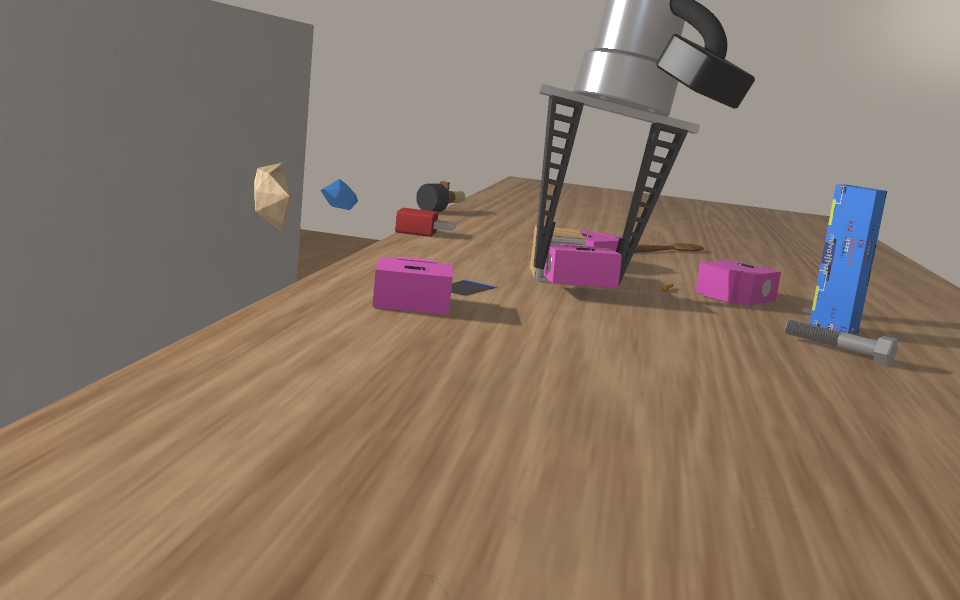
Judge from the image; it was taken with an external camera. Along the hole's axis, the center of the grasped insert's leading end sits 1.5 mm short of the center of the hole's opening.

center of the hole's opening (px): (561, 261)
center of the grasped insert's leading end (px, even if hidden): (574, 260)
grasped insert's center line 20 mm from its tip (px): (579, 264)
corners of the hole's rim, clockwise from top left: (545, 241), (582, 245), (577, 281), (540, 277)
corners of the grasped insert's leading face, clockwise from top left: (560, 244), (591, 246), (588, 277), (557, 275)
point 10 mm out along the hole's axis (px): (562, 263)
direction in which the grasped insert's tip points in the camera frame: [-0.08, -0.15, 0.99]
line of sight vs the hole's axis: 12°
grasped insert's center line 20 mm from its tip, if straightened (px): (578, 266)
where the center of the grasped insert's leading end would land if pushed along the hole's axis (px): (574, 260)
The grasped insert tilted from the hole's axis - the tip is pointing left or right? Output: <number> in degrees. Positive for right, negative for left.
-3
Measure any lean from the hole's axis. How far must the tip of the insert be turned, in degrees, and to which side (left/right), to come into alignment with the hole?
3 degrees, right
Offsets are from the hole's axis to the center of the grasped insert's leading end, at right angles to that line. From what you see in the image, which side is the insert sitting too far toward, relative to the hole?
The right
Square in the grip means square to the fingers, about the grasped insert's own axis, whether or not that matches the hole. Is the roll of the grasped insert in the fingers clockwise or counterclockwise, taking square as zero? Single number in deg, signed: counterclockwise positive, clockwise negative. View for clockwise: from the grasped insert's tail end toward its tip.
9
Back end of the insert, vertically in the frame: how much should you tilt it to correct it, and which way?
4°, down
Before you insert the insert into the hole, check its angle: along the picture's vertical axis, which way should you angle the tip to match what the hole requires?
Up
